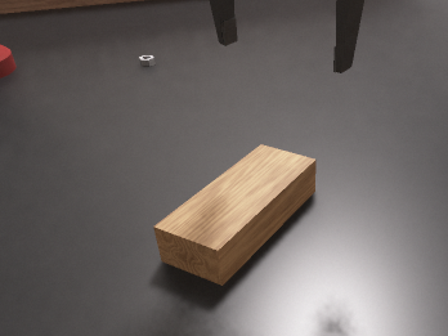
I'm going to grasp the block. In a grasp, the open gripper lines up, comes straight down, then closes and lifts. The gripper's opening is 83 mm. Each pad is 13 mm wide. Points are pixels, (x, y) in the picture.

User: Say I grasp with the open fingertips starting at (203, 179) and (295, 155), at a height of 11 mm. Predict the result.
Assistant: It slips out as the fingers close.
